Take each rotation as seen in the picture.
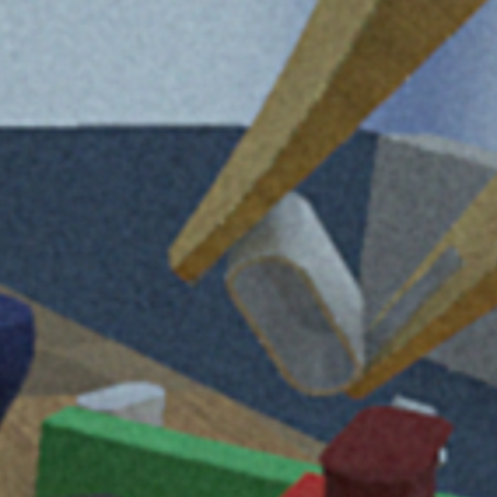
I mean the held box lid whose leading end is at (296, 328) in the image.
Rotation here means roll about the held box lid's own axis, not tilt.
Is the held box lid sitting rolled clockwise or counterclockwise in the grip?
clockwise

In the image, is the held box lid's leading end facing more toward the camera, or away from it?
toward
